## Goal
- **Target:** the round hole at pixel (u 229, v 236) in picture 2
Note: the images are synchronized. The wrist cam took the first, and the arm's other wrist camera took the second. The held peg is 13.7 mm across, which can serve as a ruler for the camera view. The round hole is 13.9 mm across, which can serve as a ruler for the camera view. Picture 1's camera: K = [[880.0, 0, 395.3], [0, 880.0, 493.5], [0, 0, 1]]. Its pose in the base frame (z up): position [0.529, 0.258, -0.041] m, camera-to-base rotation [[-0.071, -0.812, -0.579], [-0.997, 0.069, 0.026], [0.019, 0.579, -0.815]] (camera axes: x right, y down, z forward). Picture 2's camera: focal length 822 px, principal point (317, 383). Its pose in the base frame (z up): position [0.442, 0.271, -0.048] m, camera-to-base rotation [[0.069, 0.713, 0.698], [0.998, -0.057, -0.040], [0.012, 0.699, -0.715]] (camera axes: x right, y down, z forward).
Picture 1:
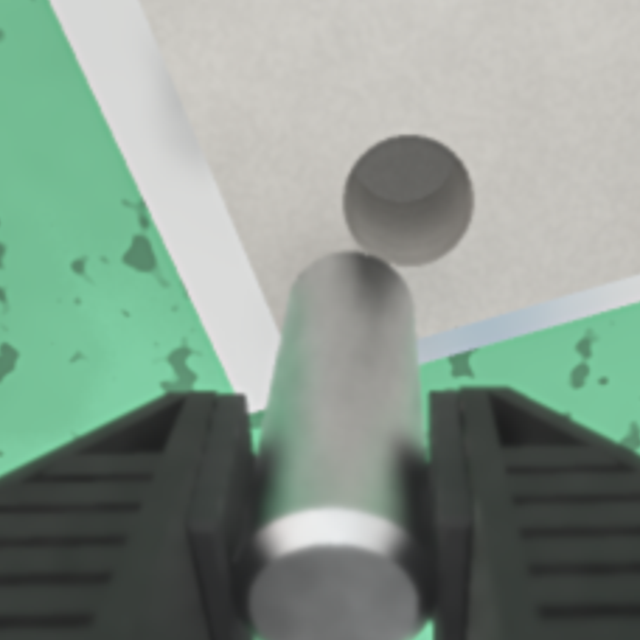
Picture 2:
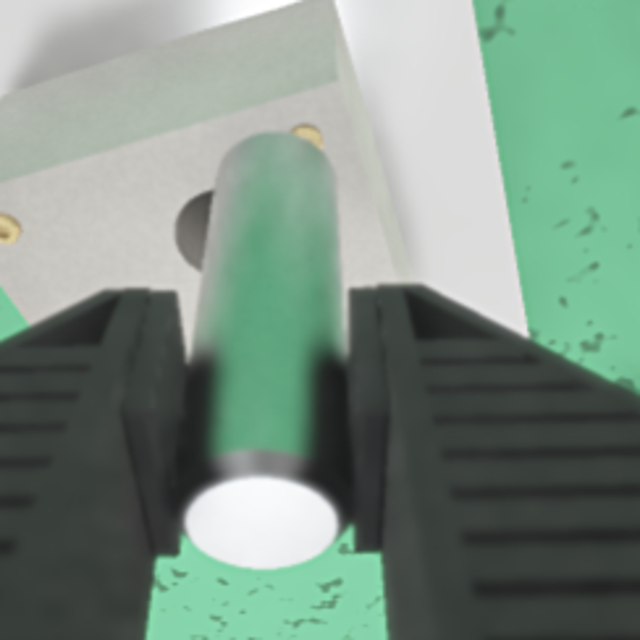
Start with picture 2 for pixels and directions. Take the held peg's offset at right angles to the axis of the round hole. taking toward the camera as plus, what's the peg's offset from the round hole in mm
+10.7 mm
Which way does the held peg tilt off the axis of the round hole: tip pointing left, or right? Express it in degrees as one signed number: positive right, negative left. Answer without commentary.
0
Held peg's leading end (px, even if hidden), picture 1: (351, 307)
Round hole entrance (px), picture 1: (408, 203)
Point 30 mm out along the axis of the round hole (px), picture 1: (420, 323)
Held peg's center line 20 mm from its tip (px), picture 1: (345, 397)
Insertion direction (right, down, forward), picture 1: [-0.02, -0.58, 0.81]
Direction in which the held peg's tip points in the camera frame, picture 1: [-0.02, -0.58, 0.82]
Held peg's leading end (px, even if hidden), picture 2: (276, 181)
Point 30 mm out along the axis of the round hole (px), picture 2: (210, 409)
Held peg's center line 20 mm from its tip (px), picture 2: (272, 289)
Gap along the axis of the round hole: 3.7 mm
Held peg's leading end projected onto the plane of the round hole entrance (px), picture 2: (277, 164)
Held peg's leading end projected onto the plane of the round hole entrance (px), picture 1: (351, 294)
